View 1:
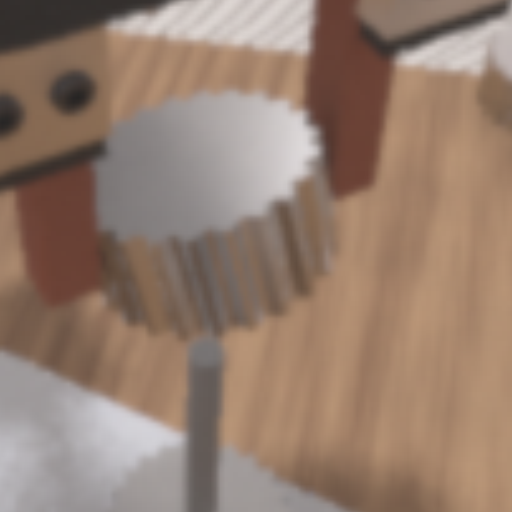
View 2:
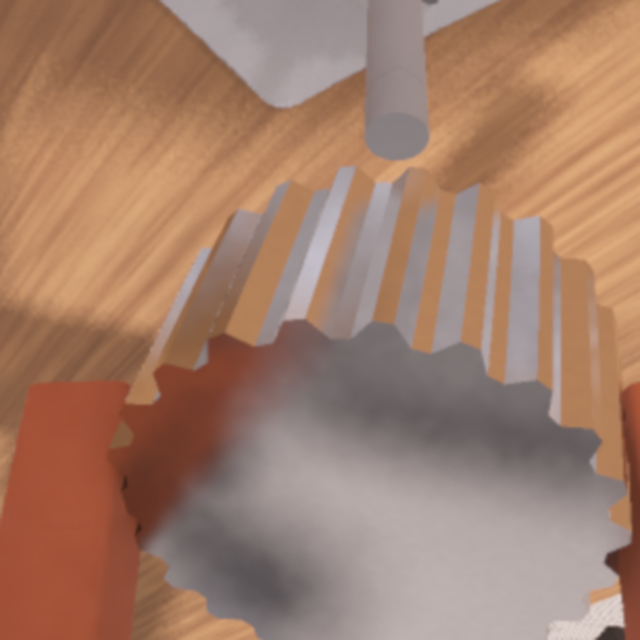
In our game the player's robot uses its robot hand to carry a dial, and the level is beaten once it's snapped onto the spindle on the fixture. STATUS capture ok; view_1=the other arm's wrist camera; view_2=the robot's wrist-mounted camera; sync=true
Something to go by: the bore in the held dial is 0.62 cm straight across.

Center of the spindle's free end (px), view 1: (206, 351)
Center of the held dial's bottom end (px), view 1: (215, 255)
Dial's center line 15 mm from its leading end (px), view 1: (191, 170)
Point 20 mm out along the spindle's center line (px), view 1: (209, 265)
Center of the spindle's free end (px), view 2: (396, 137)
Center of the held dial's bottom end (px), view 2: (395, 362)
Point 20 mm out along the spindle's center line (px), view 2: (399, 304)
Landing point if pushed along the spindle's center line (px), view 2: (393, 153)
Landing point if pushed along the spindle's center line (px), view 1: (210, 361)
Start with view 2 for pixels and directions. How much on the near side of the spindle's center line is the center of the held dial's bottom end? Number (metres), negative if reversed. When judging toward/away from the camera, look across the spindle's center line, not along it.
-0.0020
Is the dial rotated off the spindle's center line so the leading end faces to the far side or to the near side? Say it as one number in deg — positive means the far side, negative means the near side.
+13
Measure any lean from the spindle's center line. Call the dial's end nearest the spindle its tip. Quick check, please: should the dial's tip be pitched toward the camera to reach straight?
Yes
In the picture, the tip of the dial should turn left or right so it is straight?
left
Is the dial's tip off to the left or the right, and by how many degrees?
The right, 8°
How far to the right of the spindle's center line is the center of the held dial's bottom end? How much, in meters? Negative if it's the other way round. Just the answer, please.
-0.0003
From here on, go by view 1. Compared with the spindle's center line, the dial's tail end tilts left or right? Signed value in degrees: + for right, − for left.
-14
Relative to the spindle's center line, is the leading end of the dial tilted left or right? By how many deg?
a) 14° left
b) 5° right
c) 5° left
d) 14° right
d
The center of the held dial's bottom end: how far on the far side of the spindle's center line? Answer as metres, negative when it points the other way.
-0.0018
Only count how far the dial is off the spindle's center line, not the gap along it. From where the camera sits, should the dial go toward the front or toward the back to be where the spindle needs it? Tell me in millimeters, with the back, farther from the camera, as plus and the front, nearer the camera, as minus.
+1.8 mm
